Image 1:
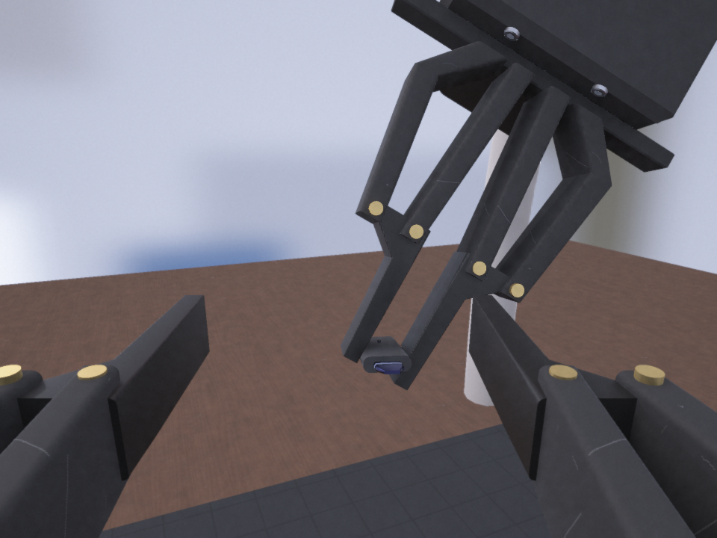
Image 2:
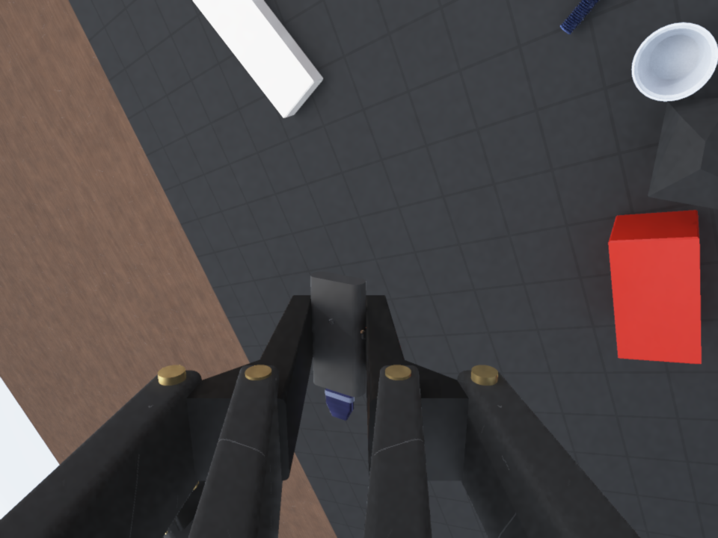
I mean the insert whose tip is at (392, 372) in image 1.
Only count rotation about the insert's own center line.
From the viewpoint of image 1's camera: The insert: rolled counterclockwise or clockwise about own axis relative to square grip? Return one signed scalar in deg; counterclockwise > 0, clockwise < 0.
30
